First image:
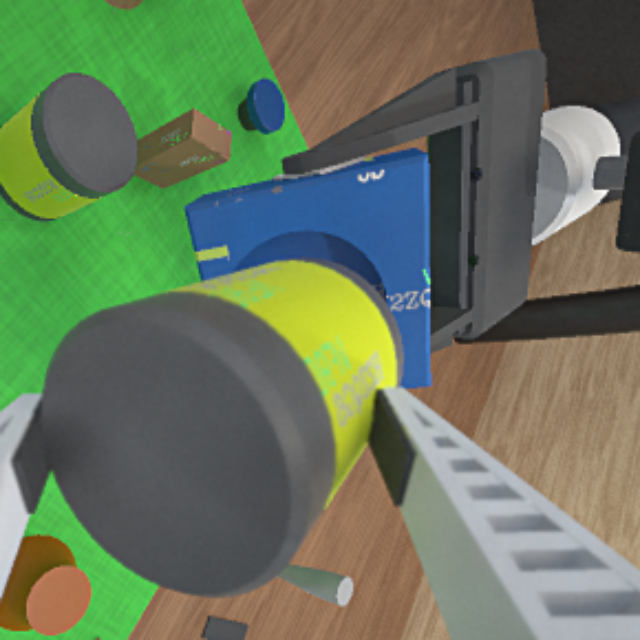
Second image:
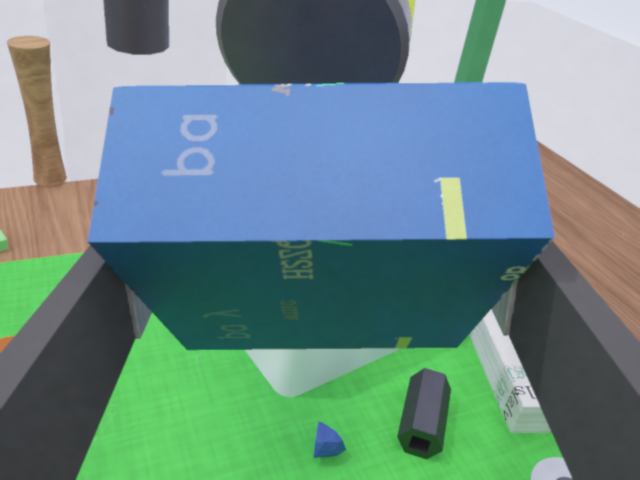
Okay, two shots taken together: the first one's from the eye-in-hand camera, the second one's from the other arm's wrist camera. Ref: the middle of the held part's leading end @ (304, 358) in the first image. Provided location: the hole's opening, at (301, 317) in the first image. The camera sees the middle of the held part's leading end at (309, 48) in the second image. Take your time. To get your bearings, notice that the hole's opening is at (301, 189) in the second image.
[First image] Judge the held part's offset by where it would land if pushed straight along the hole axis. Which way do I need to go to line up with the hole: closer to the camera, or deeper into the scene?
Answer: Deeper into the scene.

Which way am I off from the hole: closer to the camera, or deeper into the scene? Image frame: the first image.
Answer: Closer to the camera.

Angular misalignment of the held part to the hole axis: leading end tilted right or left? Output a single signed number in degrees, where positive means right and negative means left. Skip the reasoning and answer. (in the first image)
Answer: 18

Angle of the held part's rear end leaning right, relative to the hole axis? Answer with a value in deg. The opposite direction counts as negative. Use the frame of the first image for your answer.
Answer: -18

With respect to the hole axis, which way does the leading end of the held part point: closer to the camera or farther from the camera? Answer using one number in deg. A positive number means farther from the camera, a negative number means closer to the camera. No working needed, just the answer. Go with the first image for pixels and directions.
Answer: 6

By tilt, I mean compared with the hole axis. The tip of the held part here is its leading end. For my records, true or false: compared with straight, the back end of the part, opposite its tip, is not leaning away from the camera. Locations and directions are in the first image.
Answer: True

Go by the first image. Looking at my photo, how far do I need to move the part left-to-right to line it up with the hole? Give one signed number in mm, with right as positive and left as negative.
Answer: -2.3 mm

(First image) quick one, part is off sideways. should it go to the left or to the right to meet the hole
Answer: to the left
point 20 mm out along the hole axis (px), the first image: (298, 339)
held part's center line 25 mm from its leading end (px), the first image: (265, 387)
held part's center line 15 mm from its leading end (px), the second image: (319, 18)
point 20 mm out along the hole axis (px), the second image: (301, 118)
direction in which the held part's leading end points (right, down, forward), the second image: [-0.16, 0.75, -0.64]
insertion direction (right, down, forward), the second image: [0.01, 0.92, -0.40]
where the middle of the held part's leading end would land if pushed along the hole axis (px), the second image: (309, 183)
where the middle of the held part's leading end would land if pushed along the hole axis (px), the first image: (309, 310)
